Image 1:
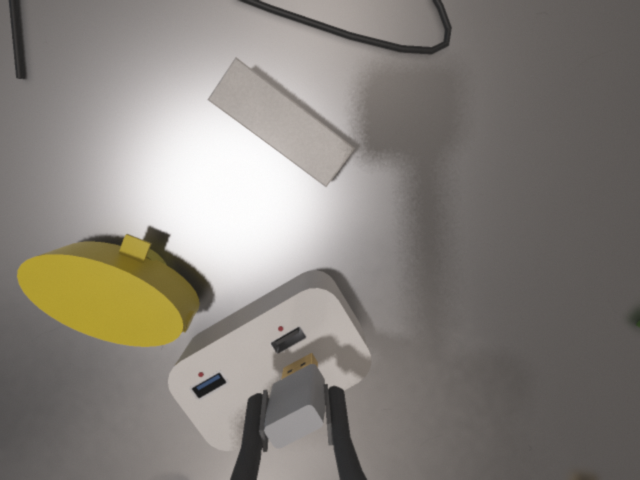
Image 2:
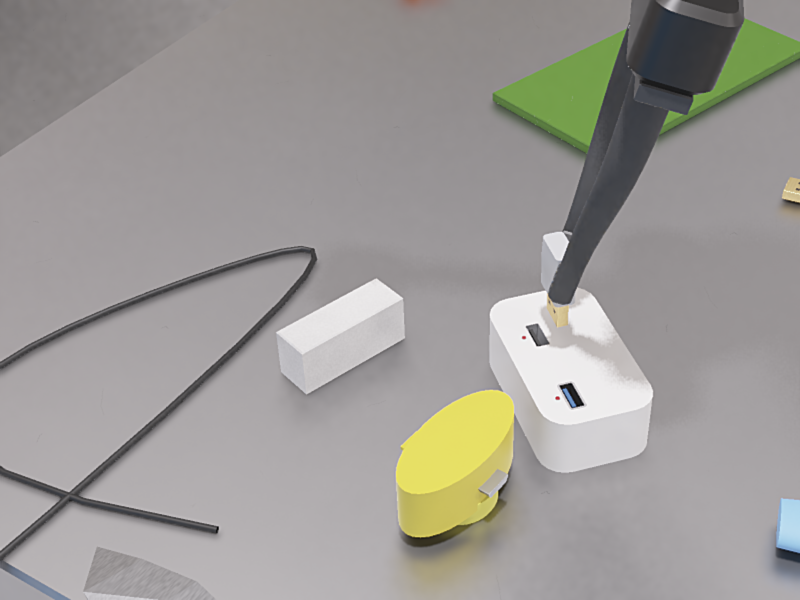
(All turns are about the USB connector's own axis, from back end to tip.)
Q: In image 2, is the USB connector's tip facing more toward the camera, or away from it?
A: away
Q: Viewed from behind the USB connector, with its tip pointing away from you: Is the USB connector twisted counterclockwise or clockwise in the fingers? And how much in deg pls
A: counterclockwise, 25°
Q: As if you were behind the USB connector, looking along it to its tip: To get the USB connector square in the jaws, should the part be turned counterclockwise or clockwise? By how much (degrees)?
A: clockwise, 25°
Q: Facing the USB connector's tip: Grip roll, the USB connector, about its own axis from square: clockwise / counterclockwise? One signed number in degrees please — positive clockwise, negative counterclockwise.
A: 25
